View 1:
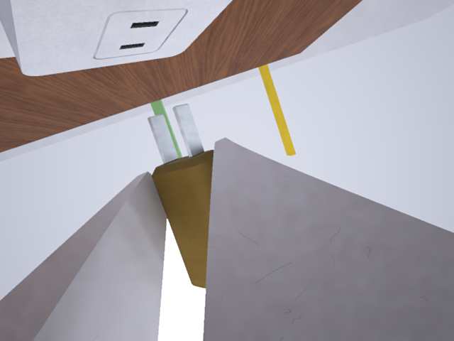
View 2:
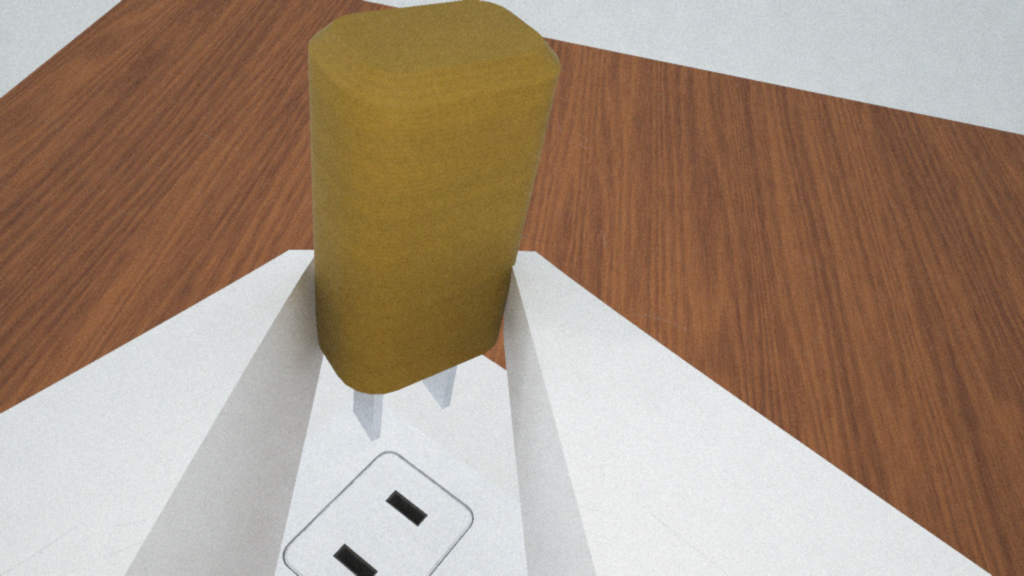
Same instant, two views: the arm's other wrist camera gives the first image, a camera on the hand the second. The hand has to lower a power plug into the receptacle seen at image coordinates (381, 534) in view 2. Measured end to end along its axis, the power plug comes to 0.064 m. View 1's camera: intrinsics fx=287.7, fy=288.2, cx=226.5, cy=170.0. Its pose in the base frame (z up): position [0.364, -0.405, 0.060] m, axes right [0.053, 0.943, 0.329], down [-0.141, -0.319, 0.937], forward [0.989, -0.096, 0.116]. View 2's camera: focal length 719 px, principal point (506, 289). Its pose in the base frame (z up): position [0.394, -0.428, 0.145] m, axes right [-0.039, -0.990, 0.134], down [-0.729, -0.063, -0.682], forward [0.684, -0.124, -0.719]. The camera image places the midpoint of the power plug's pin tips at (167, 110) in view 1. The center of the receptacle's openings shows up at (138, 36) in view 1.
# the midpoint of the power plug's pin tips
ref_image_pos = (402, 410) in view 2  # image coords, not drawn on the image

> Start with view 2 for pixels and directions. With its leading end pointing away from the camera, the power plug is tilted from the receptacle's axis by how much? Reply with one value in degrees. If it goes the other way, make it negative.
-2
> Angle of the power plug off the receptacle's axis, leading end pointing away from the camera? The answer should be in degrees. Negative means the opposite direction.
-2
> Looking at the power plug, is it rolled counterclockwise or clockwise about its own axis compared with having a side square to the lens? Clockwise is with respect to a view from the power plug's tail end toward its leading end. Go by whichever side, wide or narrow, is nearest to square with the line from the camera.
Counterclockwise
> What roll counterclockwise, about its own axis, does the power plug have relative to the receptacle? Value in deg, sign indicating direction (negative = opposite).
-20
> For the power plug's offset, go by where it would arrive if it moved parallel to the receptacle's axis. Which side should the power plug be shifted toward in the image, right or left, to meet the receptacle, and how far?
Left, 2.6 mm
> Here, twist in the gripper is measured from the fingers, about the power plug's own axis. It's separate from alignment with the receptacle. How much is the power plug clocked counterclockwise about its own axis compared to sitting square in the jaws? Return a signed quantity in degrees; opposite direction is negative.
+32
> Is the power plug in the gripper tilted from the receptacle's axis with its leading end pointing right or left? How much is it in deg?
Left, 2°
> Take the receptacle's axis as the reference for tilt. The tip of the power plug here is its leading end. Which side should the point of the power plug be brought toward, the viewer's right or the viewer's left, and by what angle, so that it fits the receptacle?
The viewer's right, 2°
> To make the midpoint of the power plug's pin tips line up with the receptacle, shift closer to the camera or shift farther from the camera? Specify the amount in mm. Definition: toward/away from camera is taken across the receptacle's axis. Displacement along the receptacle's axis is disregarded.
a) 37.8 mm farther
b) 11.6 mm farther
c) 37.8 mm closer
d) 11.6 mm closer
d
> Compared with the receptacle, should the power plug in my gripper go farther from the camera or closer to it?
It should go closer to the camera.
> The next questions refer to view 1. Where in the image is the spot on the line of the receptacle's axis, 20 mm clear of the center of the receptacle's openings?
(163, 104)
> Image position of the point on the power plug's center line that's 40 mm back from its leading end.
(205, 220)
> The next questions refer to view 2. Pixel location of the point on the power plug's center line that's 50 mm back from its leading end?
(429, 148)
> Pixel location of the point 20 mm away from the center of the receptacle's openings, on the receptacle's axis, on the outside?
(382, 476)
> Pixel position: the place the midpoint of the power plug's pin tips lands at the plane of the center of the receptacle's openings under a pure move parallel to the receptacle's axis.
(398, 473)
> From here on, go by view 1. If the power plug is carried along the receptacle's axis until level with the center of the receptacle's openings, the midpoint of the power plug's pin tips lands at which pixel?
(145, 50)
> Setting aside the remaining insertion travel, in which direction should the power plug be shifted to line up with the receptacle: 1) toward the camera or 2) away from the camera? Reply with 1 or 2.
1
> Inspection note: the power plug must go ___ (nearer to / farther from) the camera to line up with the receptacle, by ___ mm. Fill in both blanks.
Nearer to, 11.9 mm
